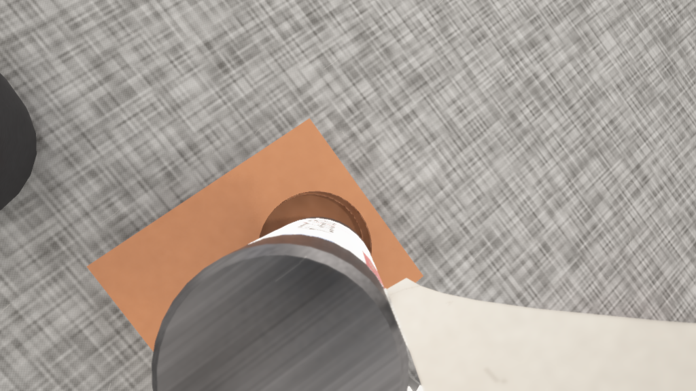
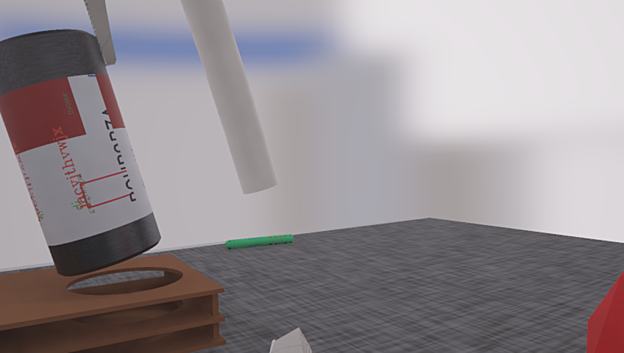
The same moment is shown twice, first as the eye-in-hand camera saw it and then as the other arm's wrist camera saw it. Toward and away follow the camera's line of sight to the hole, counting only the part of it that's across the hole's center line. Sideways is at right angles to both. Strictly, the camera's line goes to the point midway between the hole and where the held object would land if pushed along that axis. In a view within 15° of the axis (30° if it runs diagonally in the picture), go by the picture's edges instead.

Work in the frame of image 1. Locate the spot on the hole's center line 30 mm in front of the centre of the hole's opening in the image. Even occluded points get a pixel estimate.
[328, 249]

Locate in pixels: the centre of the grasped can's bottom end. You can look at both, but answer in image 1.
[317, 271]

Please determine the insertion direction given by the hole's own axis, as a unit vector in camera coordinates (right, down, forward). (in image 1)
[-0.24, 0.10, 0.97]

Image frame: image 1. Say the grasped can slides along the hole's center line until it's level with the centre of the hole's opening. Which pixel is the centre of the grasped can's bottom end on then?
[312, 269]

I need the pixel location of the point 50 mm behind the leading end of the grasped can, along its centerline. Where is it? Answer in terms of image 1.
[307, 297]

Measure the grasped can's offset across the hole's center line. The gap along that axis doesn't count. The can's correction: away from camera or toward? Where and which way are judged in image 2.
Away from the camera.

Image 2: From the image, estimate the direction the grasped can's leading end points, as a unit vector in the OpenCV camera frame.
[0.27, 0.96, 0.12]

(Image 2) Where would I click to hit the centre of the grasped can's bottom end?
[112, 257]

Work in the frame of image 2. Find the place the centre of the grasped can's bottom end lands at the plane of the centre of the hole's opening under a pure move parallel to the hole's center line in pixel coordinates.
[113, 284]

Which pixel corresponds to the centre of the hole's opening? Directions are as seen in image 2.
[126, 279]

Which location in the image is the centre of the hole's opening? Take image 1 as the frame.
[316, 248]

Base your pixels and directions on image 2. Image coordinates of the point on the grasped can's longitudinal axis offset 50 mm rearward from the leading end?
[80, 164]

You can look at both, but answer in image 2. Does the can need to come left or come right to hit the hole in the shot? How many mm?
Right, 6.6 mm
